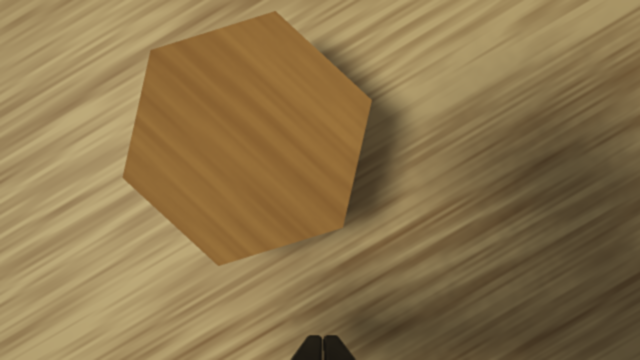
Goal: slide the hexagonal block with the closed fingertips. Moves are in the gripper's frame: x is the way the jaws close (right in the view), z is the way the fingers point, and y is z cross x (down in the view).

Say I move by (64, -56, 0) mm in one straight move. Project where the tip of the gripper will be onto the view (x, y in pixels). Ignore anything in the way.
(573, 133)

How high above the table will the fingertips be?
25 mm

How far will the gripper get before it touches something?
All the way

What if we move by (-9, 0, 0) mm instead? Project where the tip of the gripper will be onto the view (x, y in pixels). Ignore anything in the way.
(287, 354)
